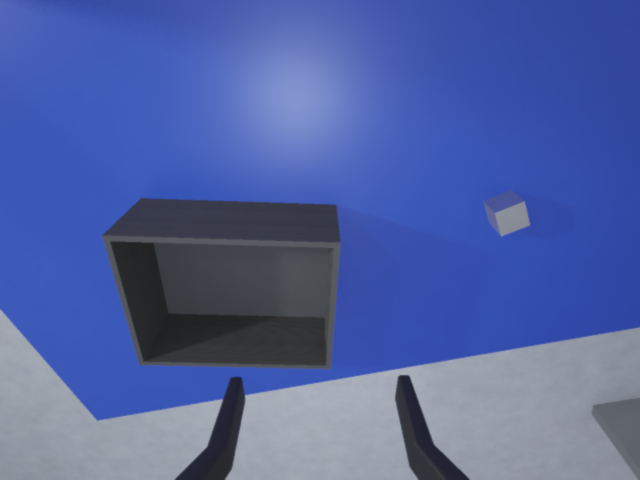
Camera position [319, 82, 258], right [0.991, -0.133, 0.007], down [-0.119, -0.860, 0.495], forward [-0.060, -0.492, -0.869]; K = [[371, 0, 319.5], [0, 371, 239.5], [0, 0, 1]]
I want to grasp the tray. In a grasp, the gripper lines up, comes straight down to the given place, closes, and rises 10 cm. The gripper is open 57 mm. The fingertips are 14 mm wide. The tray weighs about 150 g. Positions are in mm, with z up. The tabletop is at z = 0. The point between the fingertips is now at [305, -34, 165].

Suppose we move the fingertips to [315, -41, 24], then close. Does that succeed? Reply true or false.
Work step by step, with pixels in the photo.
Open fingertips: [294, 226] and [375, 225]
Their height above the table: 24 mm
Way in: a finger hits the tray at [290, 241].
Answer: false
